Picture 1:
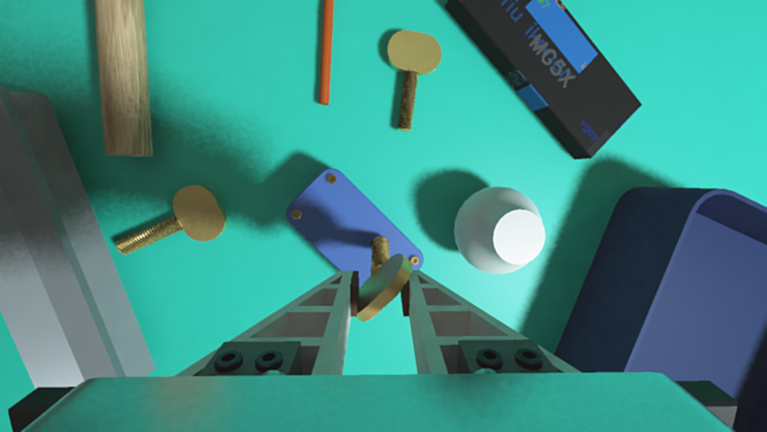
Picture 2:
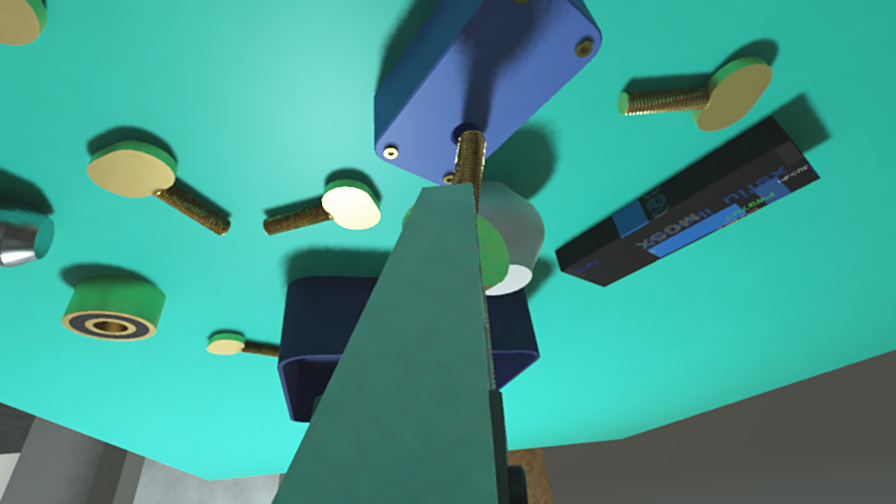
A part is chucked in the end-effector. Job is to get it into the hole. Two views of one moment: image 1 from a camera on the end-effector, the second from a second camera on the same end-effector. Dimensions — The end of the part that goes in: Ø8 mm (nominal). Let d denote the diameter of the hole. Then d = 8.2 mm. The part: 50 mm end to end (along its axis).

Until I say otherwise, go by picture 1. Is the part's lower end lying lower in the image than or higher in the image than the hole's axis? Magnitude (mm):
Higher, 1.5 mm
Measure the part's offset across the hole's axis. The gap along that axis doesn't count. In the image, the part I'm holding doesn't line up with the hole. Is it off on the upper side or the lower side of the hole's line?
upper
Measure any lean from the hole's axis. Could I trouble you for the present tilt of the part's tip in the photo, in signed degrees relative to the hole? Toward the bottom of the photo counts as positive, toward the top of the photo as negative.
-12.6°
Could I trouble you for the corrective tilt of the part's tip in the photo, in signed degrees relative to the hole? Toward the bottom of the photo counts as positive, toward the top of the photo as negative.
+12.6°
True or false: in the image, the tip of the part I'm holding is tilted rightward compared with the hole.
True
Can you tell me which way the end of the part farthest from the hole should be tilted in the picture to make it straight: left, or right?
Right
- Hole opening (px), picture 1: [379, 245]
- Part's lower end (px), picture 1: [380, 243]
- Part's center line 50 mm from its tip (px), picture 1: [380, 302]
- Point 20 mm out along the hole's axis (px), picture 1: [385, 254]
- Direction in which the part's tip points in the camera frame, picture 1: [-0.02, -0.30, 0.95]
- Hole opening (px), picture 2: [466, 135]
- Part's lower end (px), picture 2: [472, 140]
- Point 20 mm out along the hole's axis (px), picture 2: [476, 184]
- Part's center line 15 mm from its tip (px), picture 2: [468, 173]
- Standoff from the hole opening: 2.4 mm
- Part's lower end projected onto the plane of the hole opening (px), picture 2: [471, 134]
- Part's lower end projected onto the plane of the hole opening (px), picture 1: [379, 242]
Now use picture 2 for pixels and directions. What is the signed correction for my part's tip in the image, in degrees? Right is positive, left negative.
-12.1°
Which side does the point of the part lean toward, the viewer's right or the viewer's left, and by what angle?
The viewer's right, 12.1°
